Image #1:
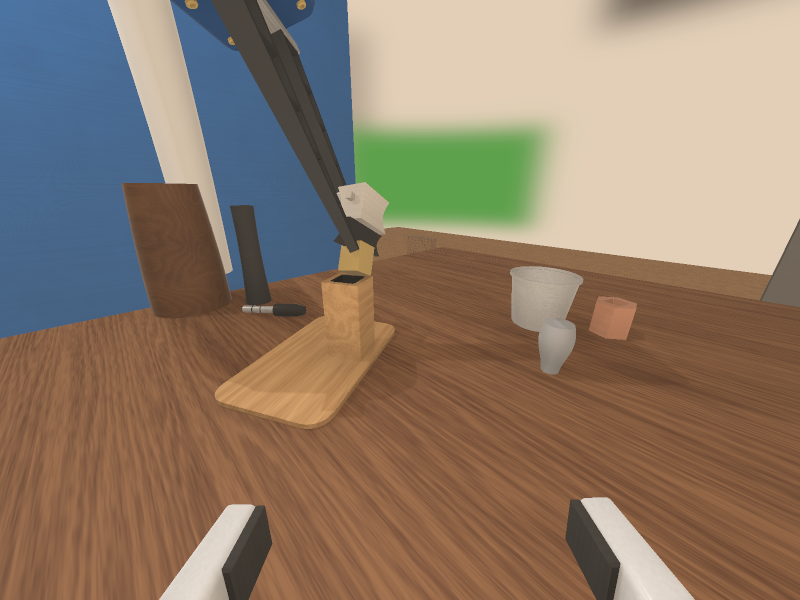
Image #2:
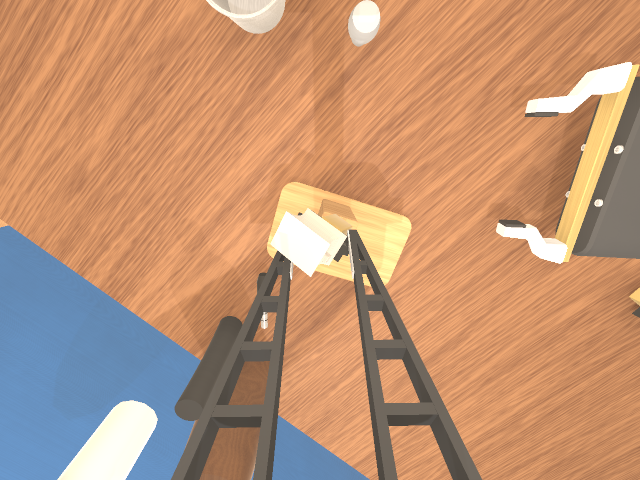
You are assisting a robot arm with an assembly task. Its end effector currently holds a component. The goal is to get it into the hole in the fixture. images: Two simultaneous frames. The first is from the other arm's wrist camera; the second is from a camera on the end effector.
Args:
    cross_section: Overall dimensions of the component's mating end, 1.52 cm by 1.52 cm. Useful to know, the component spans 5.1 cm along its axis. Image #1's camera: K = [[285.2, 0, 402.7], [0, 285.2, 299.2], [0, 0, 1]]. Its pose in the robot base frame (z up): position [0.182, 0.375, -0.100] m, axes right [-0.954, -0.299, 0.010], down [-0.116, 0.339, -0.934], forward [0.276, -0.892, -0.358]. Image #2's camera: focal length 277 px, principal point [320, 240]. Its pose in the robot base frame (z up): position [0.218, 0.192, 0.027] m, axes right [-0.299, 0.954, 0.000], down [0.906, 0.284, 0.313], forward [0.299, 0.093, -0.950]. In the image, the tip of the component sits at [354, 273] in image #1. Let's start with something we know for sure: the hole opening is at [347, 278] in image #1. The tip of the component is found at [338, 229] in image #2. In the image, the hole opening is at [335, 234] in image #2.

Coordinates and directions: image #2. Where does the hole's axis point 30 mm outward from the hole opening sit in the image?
[338, 249]
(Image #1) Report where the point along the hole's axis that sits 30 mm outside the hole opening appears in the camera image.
[344, 230]
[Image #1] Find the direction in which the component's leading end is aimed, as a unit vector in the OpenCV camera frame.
[-0.11, 0.99, -0.10]
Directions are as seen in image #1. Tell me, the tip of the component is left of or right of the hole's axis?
right
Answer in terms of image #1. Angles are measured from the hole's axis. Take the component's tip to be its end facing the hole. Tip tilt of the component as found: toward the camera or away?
As found, the tip is tilted 25° toward the camera.
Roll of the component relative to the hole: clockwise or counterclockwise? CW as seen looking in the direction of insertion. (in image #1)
clockwise
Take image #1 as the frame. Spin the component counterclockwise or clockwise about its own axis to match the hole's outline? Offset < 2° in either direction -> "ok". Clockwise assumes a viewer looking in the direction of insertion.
counterclockwise
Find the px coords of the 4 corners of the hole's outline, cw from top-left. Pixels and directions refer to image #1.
[330, 281], [342, 274], [364, 276], [353, 283]
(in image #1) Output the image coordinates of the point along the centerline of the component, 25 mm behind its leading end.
[359, 234]
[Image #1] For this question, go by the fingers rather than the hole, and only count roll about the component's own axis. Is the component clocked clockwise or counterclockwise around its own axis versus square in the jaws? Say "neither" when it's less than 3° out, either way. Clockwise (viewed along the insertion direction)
clockwise
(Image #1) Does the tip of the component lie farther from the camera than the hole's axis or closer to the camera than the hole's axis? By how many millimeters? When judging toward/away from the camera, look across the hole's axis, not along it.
2 mm closer
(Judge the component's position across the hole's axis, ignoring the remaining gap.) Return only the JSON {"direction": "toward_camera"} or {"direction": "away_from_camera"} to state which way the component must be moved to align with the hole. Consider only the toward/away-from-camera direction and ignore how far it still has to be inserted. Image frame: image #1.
{"direction": "away_from_camera"}
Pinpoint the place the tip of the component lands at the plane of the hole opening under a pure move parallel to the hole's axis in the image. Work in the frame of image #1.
[355, 279]
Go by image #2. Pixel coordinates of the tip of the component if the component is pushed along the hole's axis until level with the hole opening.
[338, 227]
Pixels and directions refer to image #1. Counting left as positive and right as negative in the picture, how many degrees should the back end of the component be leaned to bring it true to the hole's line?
10°
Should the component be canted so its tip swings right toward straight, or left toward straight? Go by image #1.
Right
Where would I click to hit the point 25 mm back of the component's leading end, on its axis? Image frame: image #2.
[321, 235]
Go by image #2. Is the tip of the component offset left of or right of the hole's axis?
right
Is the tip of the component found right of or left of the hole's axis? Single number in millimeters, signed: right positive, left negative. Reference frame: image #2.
+3
